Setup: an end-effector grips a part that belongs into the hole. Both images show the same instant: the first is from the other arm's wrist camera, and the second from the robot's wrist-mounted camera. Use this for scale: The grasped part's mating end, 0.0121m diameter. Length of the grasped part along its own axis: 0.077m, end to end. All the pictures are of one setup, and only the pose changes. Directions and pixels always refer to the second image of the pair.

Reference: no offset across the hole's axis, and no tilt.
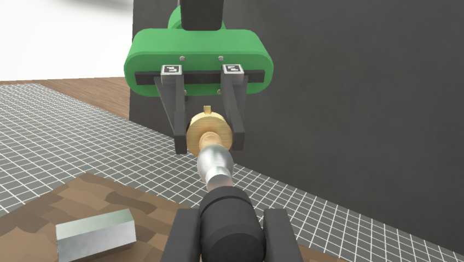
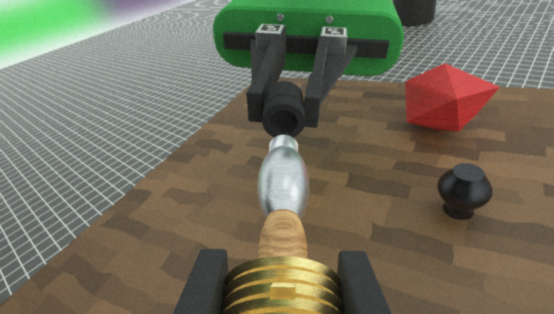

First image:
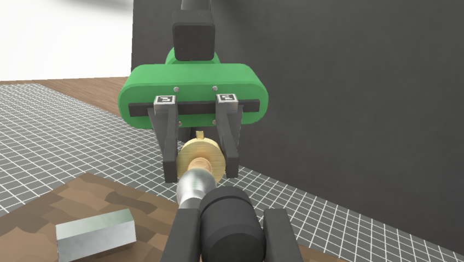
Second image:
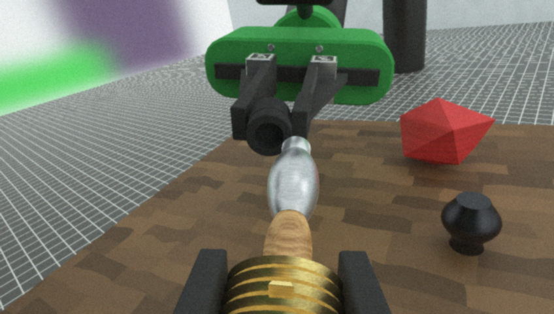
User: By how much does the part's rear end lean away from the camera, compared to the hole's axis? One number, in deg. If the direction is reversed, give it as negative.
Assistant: 9

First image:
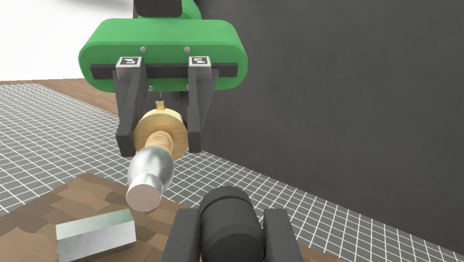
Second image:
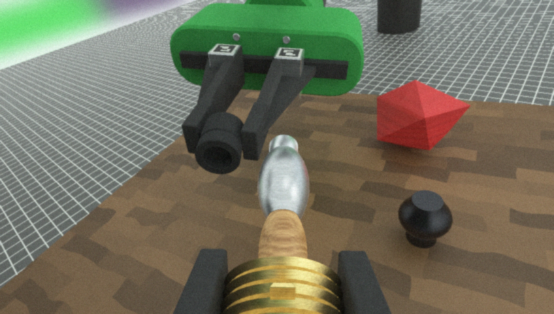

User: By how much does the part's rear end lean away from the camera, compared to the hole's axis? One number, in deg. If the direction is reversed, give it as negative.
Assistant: 0

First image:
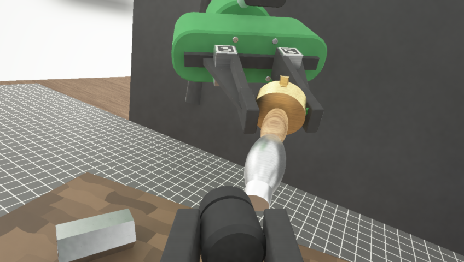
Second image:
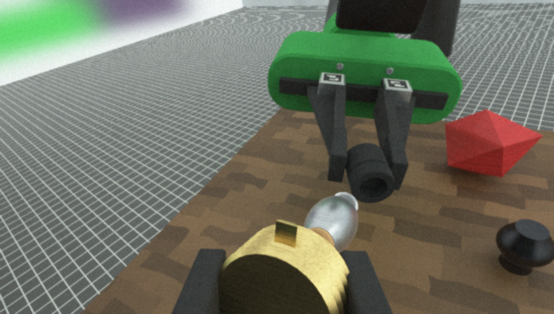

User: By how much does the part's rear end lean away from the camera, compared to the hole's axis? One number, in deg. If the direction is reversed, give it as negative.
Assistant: -32
